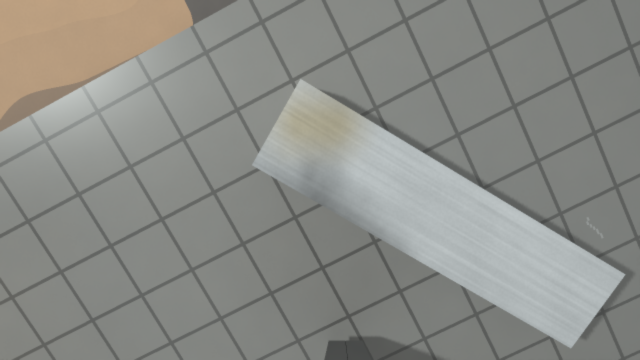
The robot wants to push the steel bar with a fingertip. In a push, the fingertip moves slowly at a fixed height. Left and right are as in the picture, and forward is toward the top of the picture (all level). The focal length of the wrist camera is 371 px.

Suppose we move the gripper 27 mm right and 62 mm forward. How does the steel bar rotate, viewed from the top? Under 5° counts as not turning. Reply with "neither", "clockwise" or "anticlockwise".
clockwise
